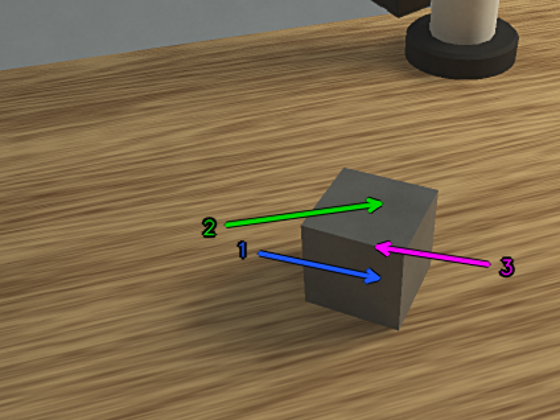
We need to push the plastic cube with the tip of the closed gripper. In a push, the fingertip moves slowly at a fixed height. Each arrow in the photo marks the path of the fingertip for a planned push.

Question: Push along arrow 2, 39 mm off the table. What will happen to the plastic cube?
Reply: It slides, and turns clockwise by about 30° (seen from above).
